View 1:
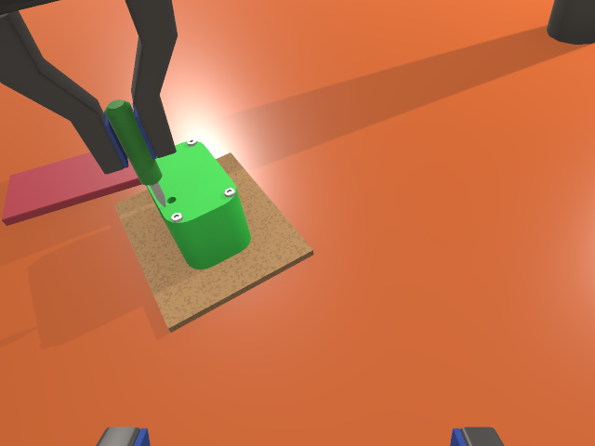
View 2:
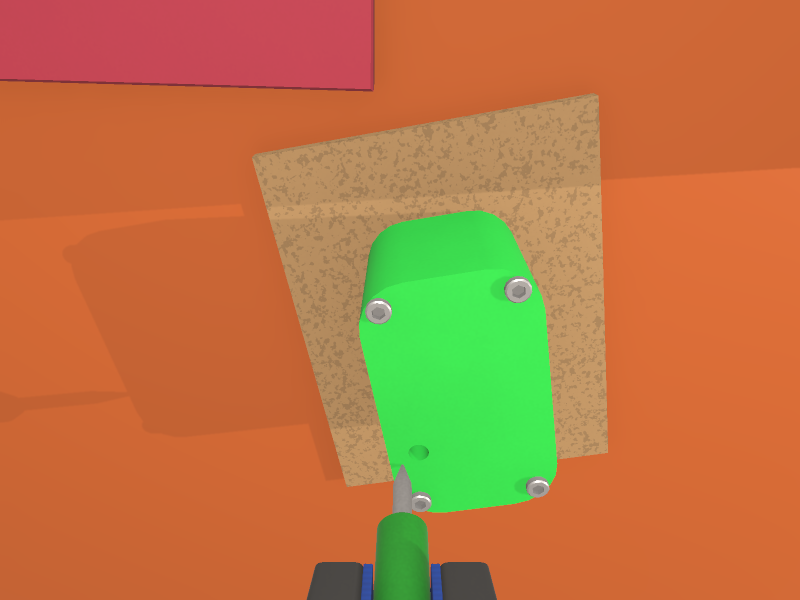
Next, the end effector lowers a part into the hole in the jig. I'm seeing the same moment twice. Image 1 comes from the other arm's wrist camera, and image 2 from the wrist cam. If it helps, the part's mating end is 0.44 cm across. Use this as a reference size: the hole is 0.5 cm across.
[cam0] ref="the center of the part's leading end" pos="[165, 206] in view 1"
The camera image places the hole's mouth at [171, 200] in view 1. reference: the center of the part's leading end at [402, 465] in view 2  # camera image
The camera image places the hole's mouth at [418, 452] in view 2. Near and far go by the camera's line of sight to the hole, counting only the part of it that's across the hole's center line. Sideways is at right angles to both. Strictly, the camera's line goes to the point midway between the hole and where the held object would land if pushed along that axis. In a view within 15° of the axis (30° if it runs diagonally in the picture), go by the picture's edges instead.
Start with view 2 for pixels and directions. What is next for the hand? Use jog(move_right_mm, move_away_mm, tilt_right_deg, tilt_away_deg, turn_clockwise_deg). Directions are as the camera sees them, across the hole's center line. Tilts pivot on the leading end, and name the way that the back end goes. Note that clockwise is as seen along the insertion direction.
jog(4.1, -3.8, 0, 0, 0)
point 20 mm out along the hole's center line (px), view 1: [158, 171]
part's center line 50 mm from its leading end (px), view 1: [127, 127]
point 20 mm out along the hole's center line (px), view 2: [420, 515]
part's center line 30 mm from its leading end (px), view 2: [402, 568]
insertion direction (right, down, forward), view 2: [0.00, -0.44, 0.90]
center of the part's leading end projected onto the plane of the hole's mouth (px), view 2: [402, 464]
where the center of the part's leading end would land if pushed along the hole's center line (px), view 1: [165, 207]
